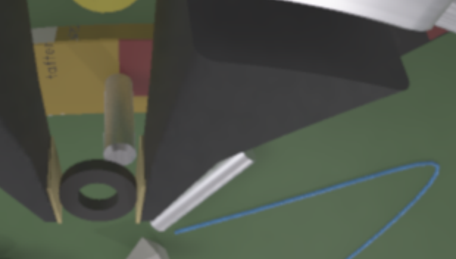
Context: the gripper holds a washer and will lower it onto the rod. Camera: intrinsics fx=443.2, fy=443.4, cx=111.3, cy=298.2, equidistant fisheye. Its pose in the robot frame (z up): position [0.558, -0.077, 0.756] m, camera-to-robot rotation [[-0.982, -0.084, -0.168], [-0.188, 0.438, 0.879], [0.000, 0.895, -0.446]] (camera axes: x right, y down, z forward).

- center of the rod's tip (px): [119, 158]
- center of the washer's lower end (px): [98, 185]
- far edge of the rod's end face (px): [119, 165]
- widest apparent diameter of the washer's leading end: 77 px
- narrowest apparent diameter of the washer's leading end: 52 px
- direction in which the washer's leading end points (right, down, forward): [0.02, -0.88, 0.47]
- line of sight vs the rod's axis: 45°
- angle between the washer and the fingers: 72°
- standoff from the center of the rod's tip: 16.5 mm
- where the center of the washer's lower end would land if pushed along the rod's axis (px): [99, 146]
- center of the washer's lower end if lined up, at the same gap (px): [120, 197]
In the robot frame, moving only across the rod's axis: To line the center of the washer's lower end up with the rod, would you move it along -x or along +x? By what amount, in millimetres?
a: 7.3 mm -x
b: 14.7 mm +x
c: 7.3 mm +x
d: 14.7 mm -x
a
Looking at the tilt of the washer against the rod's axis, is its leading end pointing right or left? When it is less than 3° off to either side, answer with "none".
none
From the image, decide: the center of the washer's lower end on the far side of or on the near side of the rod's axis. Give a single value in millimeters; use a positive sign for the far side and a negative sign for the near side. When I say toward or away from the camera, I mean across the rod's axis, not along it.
-5.1
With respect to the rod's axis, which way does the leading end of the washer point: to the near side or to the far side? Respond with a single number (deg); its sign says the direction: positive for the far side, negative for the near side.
+1
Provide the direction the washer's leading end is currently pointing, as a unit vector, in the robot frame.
[-0.02, 0.02, -1.00]
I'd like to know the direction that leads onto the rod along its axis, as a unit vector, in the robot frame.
[0.00, 0.00, -1.00]
